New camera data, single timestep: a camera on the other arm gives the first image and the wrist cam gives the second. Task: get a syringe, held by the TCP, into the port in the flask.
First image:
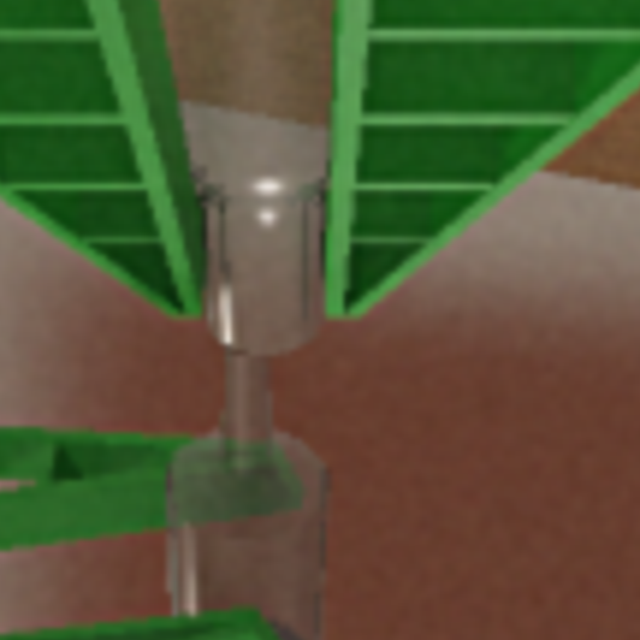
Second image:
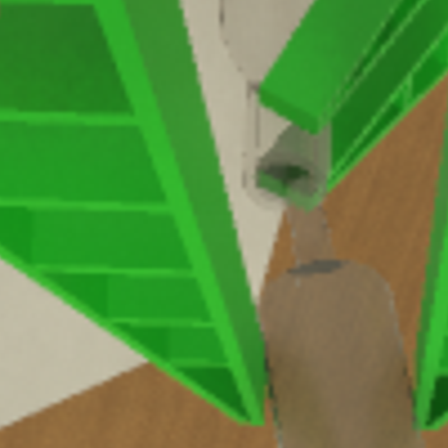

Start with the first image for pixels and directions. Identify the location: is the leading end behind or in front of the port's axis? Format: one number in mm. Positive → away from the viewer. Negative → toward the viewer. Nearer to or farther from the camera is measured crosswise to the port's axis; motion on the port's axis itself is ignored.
-2.1

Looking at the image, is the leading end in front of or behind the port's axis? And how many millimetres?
in front, 2.1 mm

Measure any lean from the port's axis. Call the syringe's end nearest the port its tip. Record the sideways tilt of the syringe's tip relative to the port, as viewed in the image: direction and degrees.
Right, 2°

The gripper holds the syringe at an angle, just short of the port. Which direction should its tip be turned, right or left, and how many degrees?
Left, 2 degrees

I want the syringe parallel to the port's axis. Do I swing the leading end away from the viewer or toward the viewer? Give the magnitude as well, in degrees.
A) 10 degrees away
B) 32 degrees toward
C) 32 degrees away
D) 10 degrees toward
D

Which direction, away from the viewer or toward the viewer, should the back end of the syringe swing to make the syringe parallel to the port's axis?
away
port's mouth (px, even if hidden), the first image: [265, 310]
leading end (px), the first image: [247, 342]
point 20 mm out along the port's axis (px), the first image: [269, 437]
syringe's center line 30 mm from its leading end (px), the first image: [247, 556]
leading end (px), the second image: [301, 189]
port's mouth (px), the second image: [284, 184]
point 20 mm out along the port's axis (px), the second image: [280, 309]
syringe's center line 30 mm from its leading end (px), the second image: [338, 380]
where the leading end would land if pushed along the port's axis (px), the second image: [302, 176]
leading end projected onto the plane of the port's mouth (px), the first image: [247, 327]
